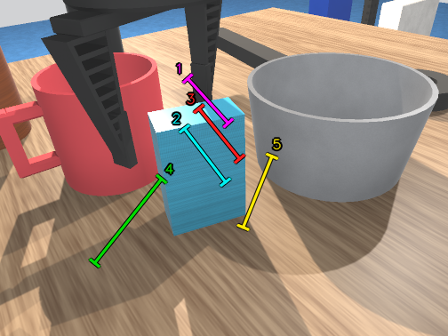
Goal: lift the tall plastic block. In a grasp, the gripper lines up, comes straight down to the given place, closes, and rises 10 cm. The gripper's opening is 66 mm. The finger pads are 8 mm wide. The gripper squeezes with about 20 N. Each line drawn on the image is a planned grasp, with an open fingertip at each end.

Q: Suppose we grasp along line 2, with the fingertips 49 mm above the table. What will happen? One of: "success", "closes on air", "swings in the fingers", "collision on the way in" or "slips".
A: success
